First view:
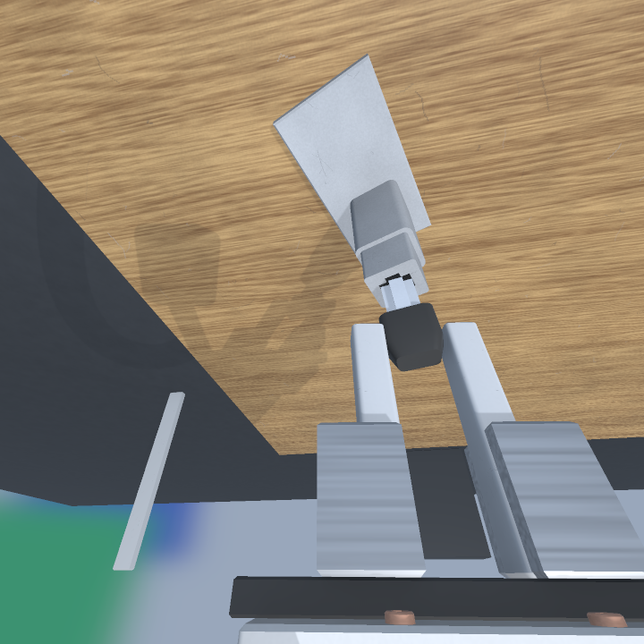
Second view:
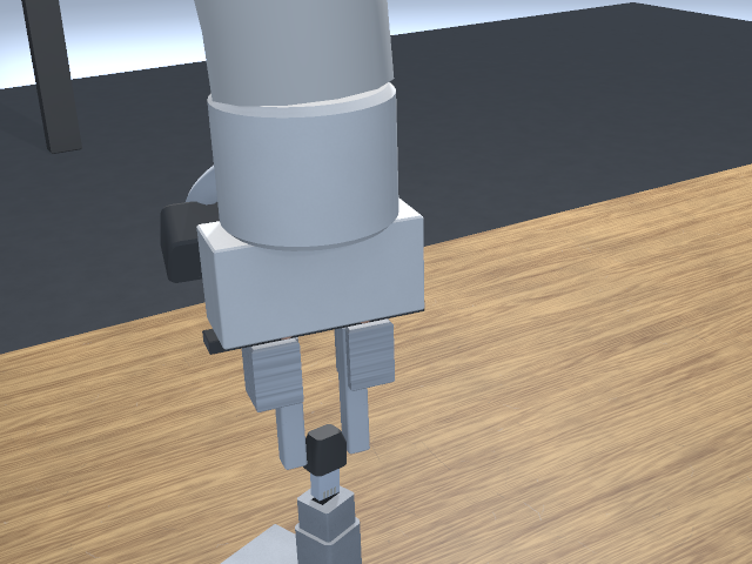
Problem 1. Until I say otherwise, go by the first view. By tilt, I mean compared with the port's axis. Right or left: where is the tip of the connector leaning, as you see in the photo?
left

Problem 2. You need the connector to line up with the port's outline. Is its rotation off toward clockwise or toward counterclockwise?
It's off toward clockwise.

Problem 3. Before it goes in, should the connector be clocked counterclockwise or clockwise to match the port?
counterclockwise
